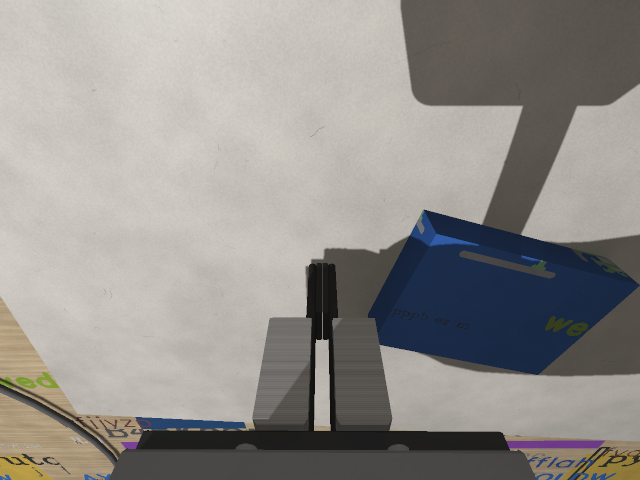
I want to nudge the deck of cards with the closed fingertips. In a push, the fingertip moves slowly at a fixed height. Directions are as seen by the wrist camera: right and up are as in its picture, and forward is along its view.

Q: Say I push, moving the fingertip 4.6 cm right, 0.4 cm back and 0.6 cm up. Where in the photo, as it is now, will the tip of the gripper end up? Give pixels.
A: (432, 263)

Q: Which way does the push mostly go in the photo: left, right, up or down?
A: right

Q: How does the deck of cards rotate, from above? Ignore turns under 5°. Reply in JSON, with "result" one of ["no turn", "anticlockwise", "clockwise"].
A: {"result": "clockwise"}

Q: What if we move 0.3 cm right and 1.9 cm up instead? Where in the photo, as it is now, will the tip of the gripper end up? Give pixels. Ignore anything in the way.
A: (329, 233)

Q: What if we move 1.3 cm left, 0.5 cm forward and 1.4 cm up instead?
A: (293, 243)
